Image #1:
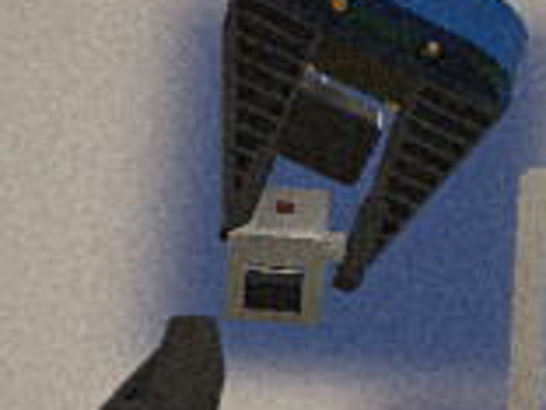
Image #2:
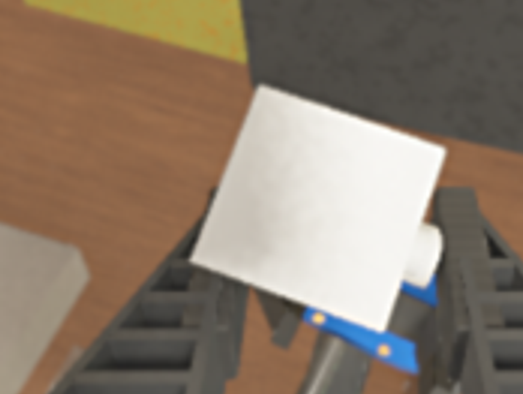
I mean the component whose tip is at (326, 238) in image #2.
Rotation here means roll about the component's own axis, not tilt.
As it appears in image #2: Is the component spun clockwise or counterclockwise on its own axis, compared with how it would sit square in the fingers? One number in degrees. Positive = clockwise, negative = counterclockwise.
20
